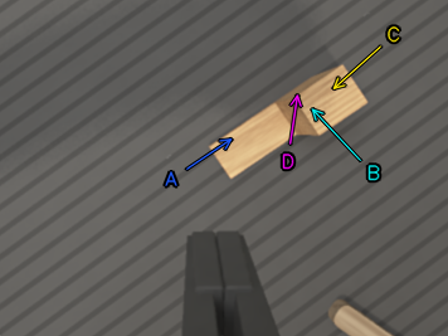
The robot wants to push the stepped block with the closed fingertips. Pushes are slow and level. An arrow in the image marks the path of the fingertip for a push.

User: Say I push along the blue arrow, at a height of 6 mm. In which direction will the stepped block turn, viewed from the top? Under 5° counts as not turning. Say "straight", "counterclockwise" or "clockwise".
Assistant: straight
